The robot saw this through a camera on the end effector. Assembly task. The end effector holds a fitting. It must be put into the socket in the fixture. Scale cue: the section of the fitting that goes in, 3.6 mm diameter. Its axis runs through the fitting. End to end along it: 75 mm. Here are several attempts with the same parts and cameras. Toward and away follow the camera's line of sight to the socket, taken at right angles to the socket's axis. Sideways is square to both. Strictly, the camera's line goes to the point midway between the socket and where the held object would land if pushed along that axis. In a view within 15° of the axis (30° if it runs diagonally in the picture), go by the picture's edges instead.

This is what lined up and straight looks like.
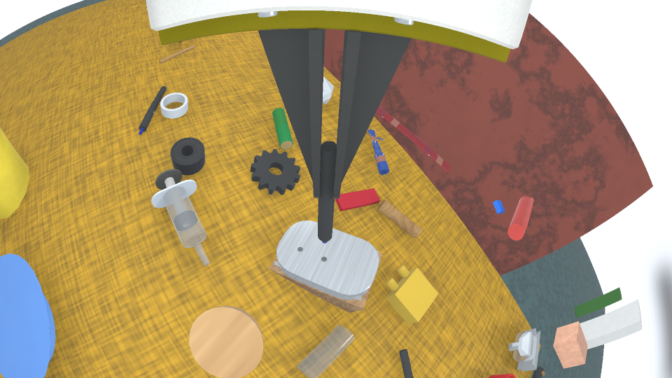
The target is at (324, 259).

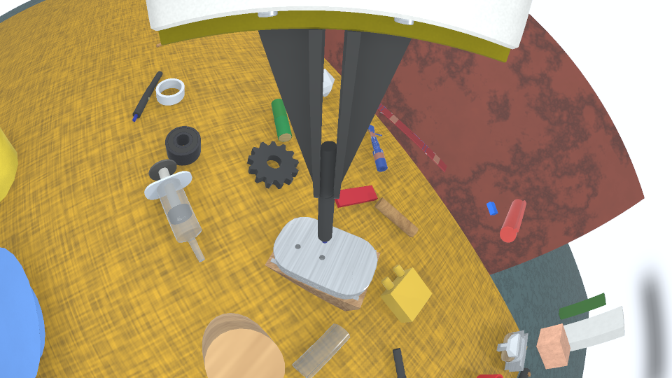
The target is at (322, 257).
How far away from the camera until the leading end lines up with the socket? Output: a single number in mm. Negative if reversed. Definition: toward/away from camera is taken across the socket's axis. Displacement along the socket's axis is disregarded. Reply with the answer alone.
-1.2

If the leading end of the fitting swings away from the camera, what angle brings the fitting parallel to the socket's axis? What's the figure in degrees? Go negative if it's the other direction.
2

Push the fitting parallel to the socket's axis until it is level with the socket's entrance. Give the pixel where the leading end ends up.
(322, 256)

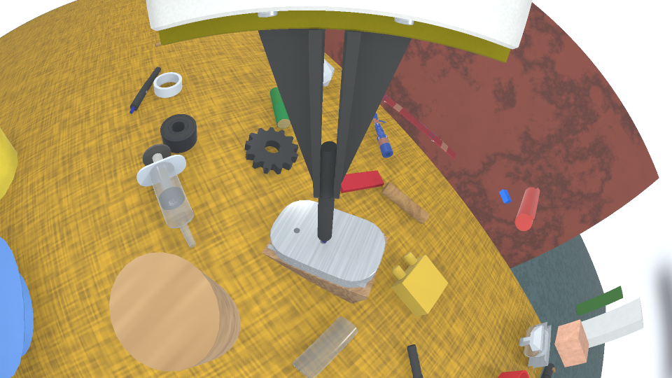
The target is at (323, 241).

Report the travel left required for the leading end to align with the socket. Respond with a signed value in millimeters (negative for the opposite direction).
0.6

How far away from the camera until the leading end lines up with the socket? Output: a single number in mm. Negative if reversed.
0.9

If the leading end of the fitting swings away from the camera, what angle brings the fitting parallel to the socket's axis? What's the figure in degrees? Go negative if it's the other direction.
0

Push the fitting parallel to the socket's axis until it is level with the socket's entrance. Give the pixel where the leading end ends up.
(324, 242)

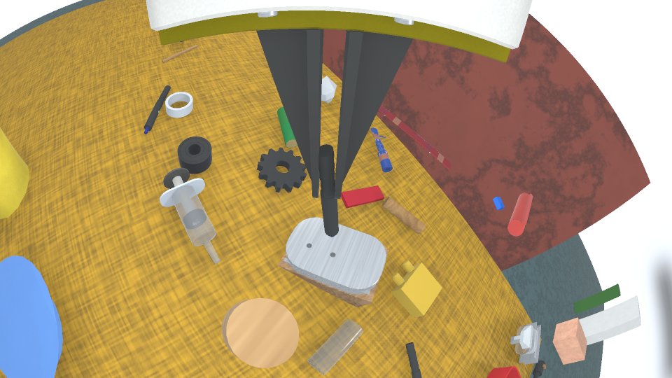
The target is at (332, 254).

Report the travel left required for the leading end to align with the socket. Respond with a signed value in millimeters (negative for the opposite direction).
-1.8

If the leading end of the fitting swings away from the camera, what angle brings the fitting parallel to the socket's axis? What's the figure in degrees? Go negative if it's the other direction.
-6

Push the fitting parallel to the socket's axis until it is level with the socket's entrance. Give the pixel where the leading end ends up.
(330, 254)

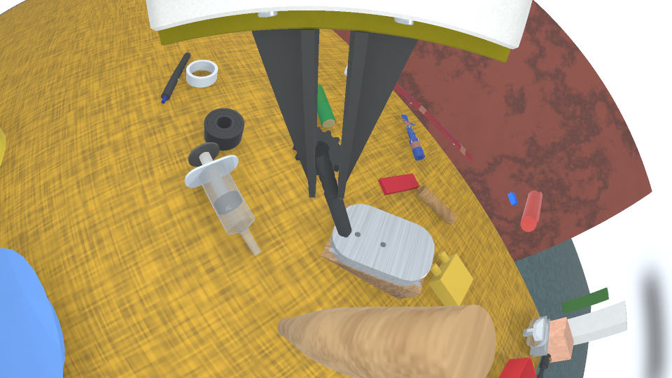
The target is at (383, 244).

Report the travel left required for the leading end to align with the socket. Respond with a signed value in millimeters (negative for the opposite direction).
-25.3

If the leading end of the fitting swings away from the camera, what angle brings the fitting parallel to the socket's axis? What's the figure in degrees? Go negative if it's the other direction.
-9

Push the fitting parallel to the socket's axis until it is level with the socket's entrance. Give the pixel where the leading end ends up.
(343, 242)
